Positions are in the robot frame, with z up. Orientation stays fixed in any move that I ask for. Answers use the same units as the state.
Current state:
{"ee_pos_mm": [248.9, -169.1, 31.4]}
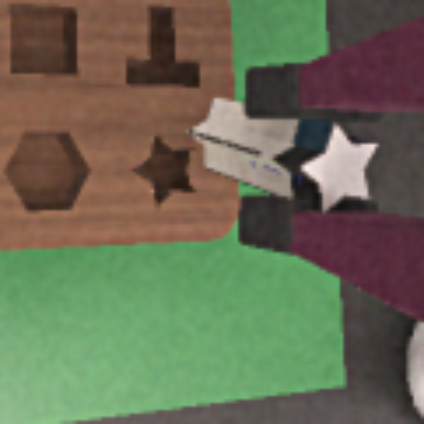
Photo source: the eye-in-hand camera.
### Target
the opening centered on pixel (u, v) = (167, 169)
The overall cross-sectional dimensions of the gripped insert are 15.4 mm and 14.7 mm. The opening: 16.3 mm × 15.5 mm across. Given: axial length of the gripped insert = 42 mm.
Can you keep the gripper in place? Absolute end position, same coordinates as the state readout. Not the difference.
[248.9, -169.1, 31.4]
